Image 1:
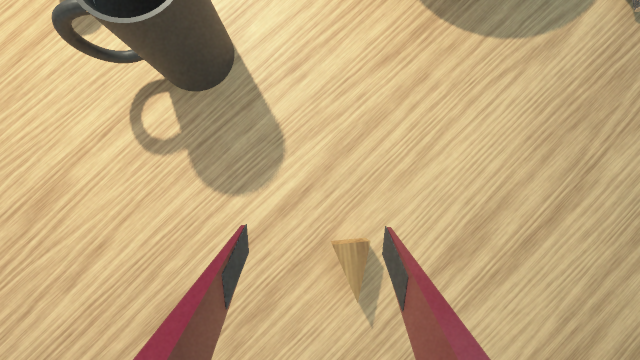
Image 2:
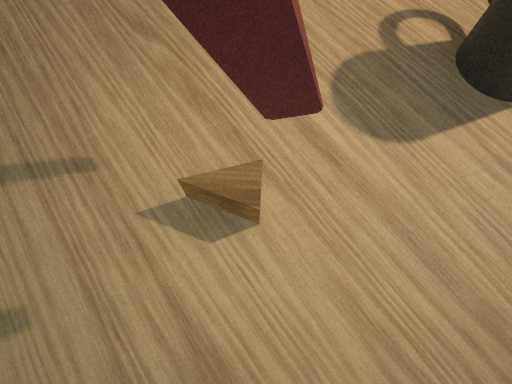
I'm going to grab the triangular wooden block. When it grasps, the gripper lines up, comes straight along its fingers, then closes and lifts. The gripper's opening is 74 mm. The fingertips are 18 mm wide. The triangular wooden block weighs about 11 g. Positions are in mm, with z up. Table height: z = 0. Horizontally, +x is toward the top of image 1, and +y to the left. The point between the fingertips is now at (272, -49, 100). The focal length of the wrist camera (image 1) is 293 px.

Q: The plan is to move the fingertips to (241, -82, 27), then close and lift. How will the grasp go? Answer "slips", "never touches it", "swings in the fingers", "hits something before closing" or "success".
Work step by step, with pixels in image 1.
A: Open fingertips: (310, 268) and (404, 269)
Their height above the table: 27 mm
Way in: clear.
The fingers overlap it by 2 mm from their tips.
They meet a corner or a slope.
That's too steep for friction to hold.
Answer: slips

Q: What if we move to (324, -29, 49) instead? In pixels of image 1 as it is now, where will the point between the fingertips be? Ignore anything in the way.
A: (288, 160)

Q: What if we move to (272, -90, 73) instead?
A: (379, 234)

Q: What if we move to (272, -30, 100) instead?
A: (280, 239)

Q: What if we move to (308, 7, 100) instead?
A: (215, 174)

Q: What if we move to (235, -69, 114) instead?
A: (356, 320)

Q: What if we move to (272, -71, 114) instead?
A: (359, 242)

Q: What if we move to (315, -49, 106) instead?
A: (315, 159)
